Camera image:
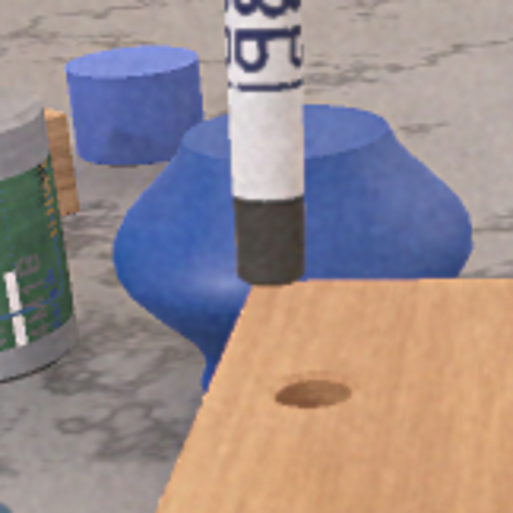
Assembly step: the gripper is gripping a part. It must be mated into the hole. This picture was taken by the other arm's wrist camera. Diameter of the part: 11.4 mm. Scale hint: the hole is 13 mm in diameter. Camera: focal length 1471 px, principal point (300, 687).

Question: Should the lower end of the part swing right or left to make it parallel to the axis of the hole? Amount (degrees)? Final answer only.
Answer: Right, 2°
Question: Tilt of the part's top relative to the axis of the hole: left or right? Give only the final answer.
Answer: Right
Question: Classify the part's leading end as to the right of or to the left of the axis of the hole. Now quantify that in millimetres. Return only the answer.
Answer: Left, 5.7 mm
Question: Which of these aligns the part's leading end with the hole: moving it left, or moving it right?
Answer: Right
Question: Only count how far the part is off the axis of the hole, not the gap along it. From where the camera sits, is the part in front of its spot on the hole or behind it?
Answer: behind
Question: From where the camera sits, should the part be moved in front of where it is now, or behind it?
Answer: in front
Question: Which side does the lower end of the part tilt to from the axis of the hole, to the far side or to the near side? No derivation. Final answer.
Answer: Near side
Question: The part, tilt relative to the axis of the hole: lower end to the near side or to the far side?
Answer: Near side
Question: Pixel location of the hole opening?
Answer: (313, 388)
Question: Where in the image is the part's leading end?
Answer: (271, 278)
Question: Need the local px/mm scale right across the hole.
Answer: 5.9
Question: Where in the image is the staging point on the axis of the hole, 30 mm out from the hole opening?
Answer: (302, 211)
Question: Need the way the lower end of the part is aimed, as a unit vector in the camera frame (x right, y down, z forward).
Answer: [0.02, 0.85, 0.53]
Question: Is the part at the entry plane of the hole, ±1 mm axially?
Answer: No
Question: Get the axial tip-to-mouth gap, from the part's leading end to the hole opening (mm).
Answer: 18.8 mm
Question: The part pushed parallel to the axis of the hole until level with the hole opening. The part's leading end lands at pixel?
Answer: (279, 385)
